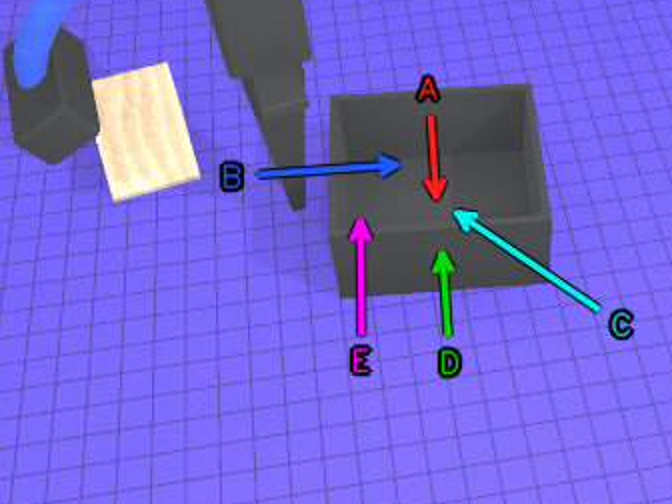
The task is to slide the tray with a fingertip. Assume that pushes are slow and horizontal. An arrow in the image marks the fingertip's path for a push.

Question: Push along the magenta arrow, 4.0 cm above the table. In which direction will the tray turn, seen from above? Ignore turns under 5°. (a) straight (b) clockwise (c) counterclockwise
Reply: b
